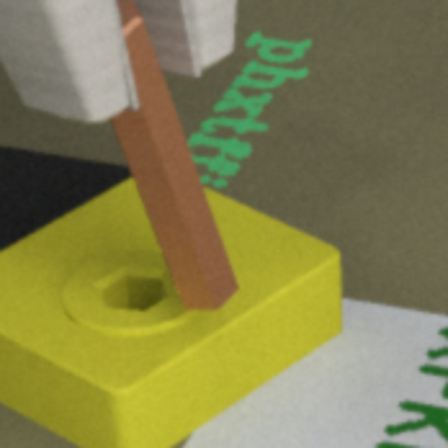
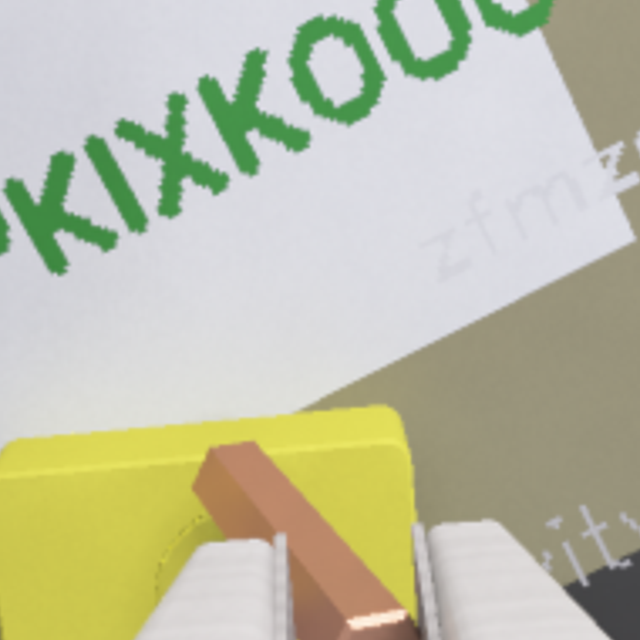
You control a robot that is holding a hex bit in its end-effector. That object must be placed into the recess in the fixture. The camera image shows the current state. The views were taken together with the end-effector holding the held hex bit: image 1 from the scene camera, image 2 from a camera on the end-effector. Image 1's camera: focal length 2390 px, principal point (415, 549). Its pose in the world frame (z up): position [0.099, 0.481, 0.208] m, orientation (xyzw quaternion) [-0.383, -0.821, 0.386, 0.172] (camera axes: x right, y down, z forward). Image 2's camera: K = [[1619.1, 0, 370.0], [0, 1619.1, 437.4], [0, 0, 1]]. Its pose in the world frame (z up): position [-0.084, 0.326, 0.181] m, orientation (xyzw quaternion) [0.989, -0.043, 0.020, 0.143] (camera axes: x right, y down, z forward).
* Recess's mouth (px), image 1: (133, 288)
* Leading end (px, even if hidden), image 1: (209, 292)
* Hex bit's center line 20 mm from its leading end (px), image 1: (169, 187)
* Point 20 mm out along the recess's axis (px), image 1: (120, 169)
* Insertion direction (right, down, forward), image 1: [0.01, 0.77, 0.64]
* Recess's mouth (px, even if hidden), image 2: (252, 596)
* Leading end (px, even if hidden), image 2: (233, 479)
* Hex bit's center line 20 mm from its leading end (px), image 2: (284, 542)
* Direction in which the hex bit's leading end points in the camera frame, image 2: [-0.31, -0.27, 0.91]
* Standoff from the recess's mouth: 5.8 mm
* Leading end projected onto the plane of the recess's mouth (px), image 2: (235, 462)
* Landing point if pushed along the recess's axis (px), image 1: (211, 326)

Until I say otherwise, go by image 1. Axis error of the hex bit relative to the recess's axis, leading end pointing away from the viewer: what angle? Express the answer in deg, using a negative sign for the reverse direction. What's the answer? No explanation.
+9

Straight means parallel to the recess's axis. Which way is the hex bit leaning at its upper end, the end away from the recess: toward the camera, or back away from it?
Toward the camera

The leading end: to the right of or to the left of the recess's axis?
Right

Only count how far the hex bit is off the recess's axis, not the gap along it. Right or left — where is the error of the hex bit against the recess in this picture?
Right

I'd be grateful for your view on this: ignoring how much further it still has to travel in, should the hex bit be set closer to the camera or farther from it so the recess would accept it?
farther

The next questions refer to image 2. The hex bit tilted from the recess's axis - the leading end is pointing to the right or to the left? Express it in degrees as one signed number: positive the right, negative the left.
-15

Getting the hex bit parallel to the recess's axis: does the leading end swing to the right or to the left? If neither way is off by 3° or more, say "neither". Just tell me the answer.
Right
